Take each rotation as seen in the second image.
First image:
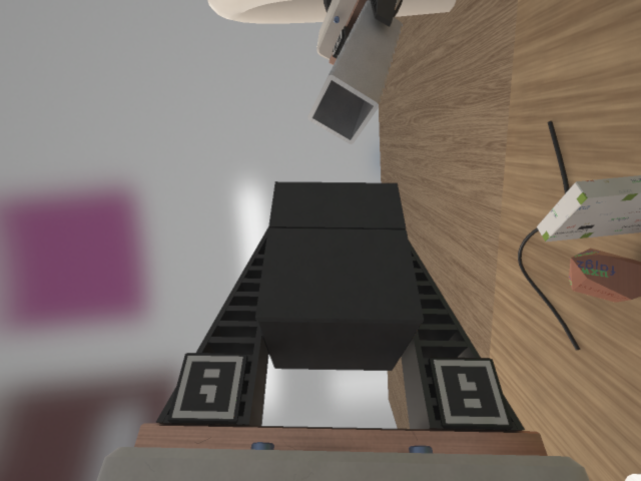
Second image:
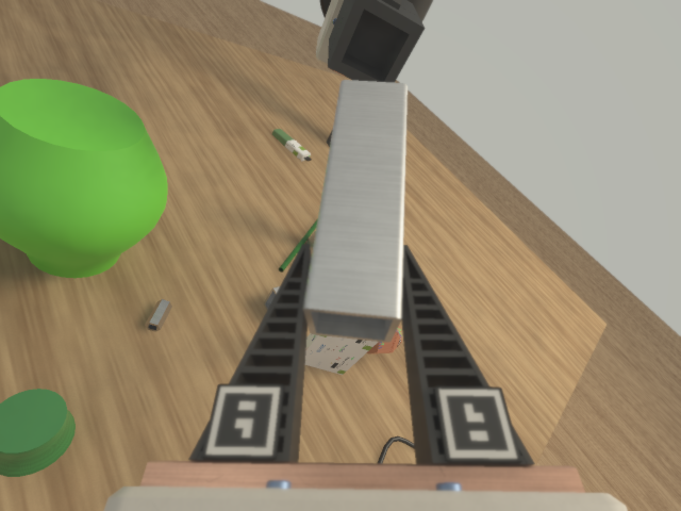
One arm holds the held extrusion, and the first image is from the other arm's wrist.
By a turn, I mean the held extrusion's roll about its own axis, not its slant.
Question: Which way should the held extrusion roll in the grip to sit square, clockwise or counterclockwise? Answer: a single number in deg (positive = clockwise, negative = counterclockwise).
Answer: 1
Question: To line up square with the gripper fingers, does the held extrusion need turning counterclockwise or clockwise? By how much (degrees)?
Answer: 1 degree clockwise
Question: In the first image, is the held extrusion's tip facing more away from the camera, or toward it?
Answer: Toward
